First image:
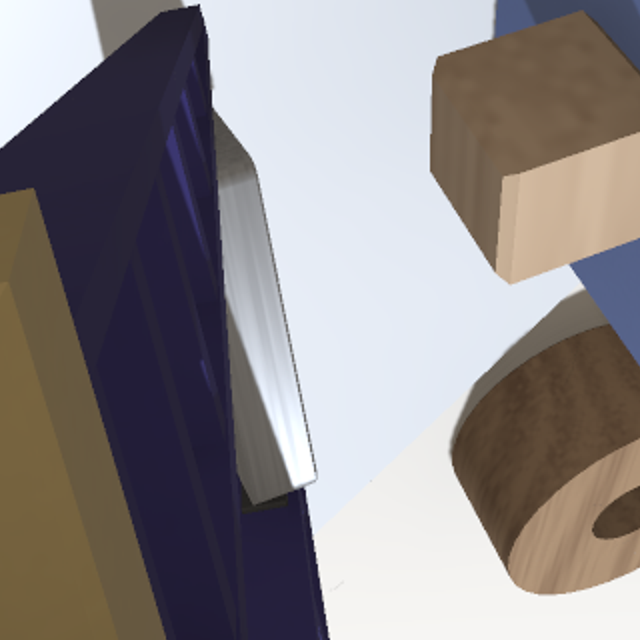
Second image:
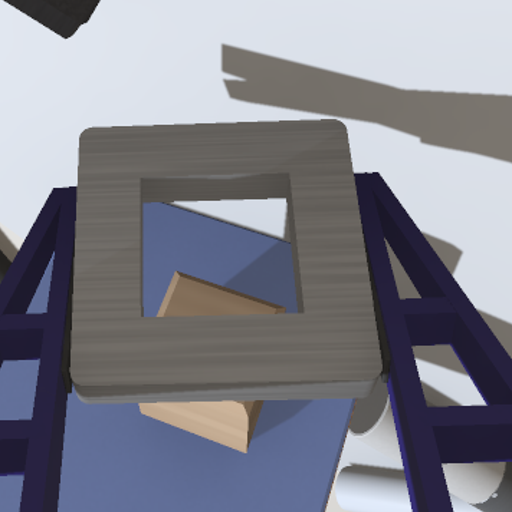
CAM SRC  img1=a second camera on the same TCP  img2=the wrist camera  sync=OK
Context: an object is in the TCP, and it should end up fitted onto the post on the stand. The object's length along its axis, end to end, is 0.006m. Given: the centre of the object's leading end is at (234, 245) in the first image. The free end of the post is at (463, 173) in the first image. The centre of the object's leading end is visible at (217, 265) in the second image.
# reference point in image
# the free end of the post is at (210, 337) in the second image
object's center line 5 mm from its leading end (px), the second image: (218, 247)
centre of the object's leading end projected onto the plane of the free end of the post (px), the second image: (219, 343)
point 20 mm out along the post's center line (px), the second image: (207, 280)
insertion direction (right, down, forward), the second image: [0.07, 0.57, 0.82]
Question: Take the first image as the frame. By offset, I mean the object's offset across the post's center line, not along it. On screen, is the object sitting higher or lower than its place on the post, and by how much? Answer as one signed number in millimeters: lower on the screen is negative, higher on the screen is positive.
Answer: +1 mm
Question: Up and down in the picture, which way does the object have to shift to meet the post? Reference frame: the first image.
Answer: Down
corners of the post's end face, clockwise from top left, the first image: (432, 74), (502, 176), (495, 273), (429, 170)
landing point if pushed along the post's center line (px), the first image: (465, 166)
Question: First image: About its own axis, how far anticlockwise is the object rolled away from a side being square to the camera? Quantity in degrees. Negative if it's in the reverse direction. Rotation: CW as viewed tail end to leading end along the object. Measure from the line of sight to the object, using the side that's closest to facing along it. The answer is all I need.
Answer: -30.3
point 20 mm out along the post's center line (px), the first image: (289, 232)
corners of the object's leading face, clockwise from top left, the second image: (84, 153), (339, 145), (376, 398), (75, 405)
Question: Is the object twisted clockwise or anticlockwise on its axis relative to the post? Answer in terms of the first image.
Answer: anticlockwise
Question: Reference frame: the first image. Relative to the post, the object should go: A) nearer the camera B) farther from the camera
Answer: B
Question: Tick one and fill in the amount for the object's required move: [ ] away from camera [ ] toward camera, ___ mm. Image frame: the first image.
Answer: Away from camera, 1 mm
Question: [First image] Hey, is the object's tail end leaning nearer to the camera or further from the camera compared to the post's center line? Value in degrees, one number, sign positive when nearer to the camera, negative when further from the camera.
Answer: +0.4
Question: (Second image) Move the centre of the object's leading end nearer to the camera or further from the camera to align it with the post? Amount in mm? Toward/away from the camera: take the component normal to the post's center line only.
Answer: further, 1 mm
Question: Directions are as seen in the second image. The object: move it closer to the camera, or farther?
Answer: Farther
